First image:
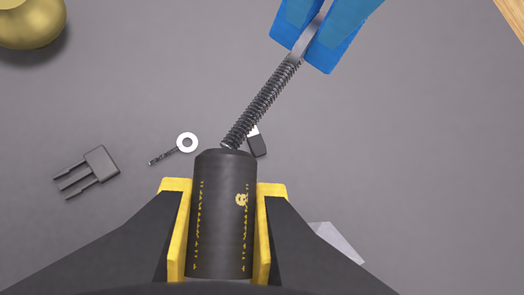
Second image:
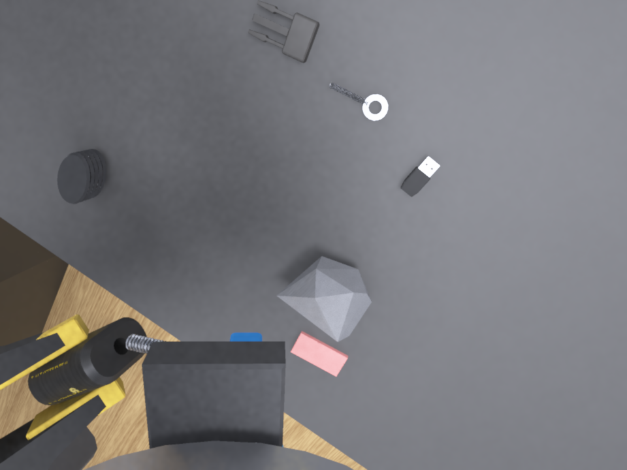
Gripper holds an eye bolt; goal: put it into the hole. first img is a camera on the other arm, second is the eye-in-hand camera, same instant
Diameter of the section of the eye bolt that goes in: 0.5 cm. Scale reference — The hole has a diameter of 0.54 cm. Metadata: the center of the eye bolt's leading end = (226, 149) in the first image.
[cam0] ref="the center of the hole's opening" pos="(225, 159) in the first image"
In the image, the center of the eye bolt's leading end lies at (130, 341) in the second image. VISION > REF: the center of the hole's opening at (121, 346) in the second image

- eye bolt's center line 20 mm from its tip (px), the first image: (269, 92)
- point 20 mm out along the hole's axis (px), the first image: (230, 86)
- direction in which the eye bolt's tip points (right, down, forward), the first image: [-0.56, 0.78, -0.29]
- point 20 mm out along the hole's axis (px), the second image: (166, 326)
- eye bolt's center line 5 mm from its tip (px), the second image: (144, 344)
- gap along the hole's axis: 3.0 mm
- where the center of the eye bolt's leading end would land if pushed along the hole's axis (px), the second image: (123, 344)
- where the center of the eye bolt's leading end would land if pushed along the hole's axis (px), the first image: (225, 160)

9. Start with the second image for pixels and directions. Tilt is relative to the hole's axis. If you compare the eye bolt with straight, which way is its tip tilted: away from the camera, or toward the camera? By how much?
Toward the camera, 9 degrees

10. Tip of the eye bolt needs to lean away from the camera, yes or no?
Yes

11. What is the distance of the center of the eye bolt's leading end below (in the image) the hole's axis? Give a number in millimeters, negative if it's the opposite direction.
-0.2

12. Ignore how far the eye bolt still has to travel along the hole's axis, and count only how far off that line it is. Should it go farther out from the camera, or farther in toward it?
Farther in toward the camera, 1.1 mm.

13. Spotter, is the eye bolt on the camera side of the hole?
No

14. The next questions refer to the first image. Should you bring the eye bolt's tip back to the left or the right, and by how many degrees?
The right, 32°
